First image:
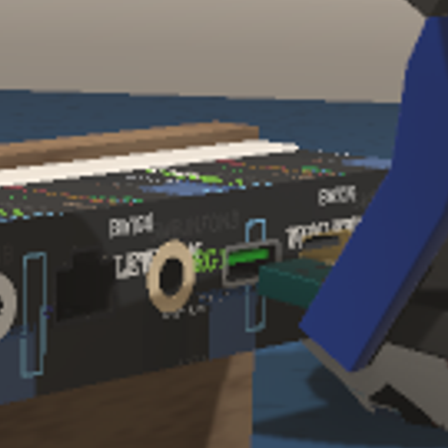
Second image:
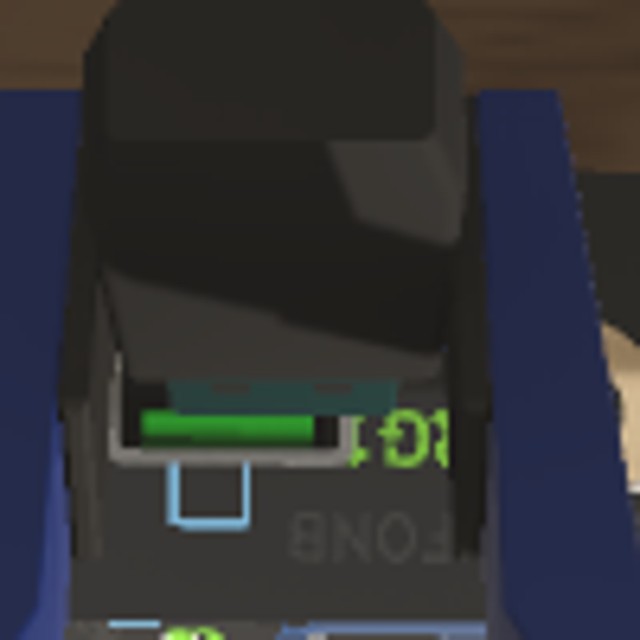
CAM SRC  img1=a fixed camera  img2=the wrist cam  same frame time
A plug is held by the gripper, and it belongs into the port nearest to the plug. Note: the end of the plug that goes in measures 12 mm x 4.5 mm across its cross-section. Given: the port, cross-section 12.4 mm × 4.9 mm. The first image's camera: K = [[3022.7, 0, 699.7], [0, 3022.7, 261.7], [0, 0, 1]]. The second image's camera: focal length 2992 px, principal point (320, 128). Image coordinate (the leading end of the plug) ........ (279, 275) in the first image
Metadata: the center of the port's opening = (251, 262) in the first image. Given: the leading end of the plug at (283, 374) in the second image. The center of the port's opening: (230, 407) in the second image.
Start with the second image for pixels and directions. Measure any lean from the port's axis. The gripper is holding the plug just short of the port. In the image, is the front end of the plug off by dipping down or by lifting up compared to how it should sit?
down
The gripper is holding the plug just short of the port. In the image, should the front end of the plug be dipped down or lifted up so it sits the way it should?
up
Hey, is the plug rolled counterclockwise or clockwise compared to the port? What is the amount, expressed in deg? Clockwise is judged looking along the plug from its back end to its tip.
0°
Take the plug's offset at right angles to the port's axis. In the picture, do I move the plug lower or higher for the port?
Move it lower in the picture.
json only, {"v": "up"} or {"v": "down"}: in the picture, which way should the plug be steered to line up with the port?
{"v": "down"}
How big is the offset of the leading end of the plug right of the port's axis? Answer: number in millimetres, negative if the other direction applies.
2.6
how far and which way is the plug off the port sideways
2.6 mm right
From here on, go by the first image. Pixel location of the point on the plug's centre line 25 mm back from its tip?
(418, 313)
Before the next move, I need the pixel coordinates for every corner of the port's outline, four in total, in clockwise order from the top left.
(226, 251), (276, 243), (275, 274), (226, 283)
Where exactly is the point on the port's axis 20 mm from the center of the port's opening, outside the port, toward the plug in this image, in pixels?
(357, 278)
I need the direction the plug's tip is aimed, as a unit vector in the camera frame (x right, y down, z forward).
[-0.89, -0.22, 0.41]
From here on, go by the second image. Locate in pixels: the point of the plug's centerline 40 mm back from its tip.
(272, 117)
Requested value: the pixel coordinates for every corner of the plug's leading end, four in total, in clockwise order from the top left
(172, 334), (395, 334), (396, 415), (171, 415)
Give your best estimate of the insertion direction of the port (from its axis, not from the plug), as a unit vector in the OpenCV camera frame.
[-0.06, 0.23, 0.97]
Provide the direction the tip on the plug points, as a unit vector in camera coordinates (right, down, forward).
[0.00, 0.34, 0.94]
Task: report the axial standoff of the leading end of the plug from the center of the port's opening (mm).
7.4 mm
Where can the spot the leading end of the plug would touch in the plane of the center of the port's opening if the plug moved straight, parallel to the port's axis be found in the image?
(277, 394)
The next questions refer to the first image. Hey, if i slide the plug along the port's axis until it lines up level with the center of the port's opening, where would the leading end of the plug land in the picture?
(240, 269)
